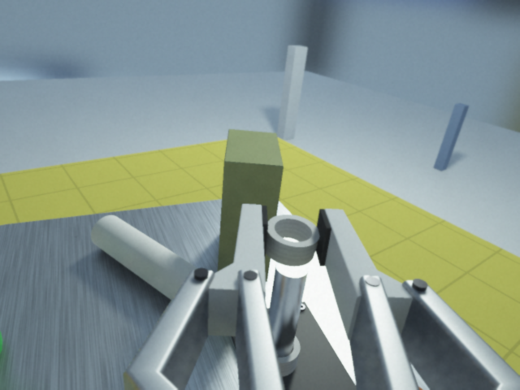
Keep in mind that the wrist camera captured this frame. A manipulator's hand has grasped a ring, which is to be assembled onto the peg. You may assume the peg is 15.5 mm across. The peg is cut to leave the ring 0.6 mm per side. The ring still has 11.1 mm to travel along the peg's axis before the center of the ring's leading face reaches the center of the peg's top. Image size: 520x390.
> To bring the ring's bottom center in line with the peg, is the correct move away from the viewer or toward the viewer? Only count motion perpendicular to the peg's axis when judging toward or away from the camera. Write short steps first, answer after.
Bottom at [288, 249], peg at [292, 266]
Gap along the axis ≈ 11.1 mm
Pushed straight on, it lands at [285, 268]
Its miss has a component of 3.4 px toward the viewer
Scale that way ≈ 1.32 px/mm
Offset = 3.4 / 1.32 = 2.6 mm
Final answer: away

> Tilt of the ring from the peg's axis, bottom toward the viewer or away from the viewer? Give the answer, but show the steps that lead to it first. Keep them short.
Bottom at [288, 249]
10 mm back along its center line: [292, 231]
If it were straight, that would be at [291, 230]
The difference has a component of 0.7 px toward the viewer
At about 1.21 px/mm, that's 0.7 / 1.21 = 0.6 mm
Its rear end leans asin(0.6 / 10) = 3° that way, so its bottom points away from the viewer
Final answer: away

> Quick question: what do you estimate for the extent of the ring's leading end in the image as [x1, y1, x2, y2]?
[263, 233, 314, 267]

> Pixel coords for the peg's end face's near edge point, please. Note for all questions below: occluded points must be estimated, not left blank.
[290, 277]

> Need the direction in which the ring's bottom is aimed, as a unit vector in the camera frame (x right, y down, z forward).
[-0.14, 0.84, 0.52]

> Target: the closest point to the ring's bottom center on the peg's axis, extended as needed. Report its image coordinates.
[295, 247]

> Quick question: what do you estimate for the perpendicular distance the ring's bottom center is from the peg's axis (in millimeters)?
3.8 mm
